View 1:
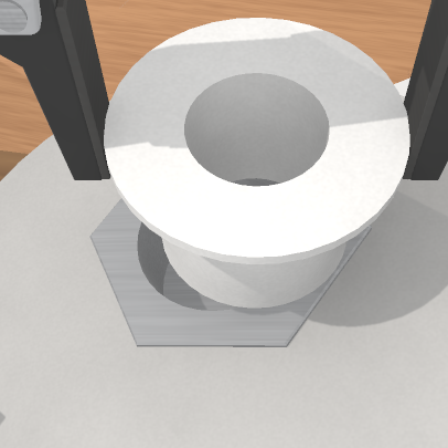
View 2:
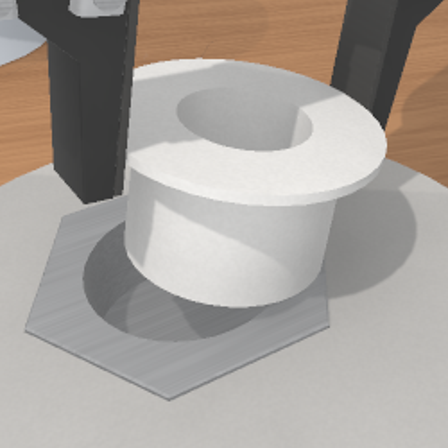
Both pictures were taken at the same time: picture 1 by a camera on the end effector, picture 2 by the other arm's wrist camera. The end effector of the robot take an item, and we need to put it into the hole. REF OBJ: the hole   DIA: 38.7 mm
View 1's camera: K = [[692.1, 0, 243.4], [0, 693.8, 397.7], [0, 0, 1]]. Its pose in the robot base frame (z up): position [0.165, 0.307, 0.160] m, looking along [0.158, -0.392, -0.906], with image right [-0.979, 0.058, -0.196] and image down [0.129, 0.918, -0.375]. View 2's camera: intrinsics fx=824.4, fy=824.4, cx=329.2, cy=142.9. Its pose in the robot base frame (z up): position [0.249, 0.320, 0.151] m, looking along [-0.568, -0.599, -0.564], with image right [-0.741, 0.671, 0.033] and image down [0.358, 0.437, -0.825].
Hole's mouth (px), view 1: (223, 230)
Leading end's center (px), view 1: (254, 226)
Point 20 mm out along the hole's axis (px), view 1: (200, 167)
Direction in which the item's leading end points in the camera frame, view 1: [0.00, 0.38, 0.92]
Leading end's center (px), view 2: (225, 242)
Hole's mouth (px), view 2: (186, 265)
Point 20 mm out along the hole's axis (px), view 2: (179, 182)
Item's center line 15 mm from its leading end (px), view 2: (236, 176)
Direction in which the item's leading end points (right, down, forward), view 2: [-0.19, 0.87, 0.45]
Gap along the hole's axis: 4 mm
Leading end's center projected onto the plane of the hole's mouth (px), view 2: (226, 257)
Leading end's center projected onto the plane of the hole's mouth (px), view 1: (257, 237)
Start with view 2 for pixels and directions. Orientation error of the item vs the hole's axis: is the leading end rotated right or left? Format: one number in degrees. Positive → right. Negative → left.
-10
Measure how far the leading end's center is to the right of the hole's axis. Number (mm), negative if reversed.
8
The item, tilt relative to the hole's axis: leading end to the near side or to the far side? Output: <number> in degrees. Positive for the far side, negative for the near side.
-5
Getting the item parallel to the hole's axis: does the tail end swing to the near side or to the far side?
Near side
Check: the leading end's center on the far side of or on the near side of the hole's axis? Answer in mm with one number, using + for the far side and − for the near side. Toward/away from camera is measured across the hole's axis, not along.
1
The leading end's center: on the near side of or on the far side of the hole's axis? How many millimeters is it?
1 mm to the far side
